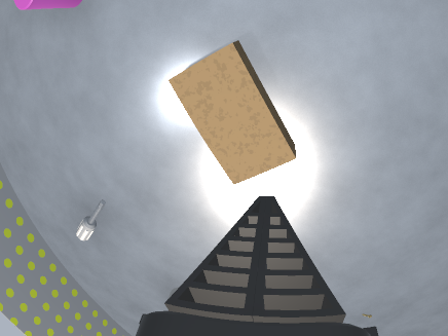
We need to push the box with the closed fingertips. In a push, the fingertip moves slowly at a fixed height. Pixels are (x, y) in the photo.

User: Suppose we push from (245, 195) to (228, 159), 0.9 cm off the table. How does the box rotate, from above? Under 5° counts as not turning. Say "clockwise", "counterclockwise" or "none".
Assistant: clockwise

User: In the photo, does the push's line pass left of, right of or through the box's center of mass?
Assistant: Left of it

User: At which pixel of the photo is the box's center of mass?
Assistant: (234, 115)

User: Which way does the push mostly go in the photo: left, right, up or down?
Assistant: up
